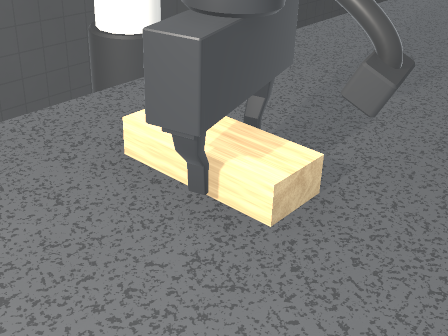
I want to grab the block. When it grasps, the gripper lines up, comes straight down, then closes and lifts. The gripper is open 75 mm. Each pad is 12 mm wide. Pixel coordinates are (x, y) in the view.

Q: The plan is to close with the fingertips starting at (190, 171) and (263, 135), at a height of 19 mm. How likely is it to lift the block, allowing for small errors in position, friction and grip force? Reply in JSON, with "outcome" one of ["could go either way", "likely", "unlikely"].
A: {"outcome": "likely"}
